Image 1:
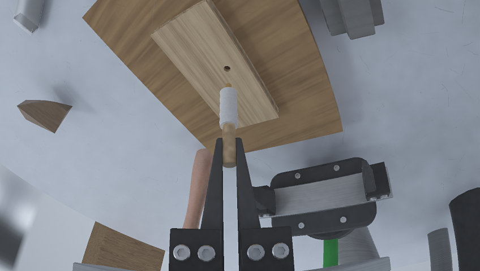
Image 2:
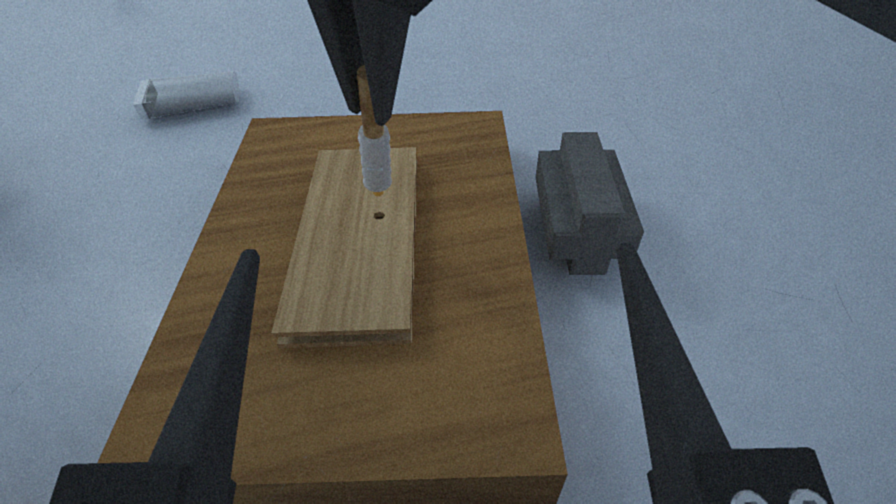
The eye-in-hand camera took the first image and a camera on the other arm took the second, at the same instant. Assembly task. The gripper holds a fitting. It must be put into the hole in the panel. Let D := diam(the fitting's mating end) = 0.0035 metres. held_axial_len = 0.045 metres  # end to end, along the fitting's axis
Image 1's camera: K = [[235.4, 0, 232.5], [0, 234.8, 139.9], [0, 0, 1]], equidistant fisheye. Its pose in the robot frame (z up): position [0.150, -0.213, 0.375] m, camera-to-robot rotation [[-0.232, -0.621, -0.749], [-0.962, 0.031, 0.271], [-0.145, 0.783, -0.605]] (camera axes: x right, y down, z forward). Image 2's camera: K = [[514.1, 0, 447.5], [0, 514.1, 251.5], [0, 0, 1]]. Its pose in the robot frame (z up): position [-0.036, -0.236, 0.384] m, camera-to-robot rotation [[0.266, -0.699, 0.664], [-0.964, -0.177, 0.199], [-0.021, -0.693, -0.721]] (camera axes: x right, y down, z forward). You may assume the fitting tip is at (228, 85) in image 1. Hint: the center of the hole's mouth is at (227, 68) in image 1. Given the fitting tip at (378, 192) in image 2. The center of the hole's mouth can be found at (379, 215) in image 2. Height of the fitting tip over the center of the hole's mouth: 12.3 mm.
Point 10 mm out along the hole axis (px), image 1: (223, 79)
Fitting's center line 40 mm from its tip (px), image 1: (229, 154)
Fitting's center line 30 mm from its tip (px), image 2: (372, 120)
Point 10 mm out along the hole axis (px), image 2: (375, 192)
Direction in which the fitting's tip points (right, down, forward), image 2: [-0.06, 0.54, 0.84]
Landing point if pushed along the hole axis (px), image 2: (382, 221)
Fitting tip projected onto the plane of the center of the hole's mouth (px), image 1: (231, 71)

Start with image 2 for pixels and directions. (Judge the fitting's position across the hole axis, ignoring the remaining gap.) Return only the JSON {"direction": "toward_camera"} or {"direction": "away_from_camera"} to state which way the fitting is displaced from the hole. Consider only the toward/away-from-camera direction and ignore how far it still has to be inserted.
{"direction": "toward_camera"}

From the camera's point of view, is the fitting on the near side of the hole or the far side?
The near side.

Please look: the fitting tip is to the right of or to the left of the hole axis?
Right

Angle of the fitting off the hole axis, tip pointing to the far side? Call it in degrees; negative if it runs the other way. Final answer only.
12

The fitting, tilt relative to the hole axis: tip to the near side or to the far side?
Far side

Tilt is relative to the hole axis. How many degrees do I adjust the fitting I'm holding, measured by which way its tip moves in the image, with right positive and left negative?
3°

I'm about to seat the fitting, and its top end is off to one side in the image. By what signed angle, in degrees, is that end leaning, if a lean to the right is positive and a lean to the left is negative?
3°

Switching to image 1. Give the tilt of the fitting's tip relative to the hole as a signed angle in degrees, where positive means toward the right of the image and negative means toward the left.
-11°
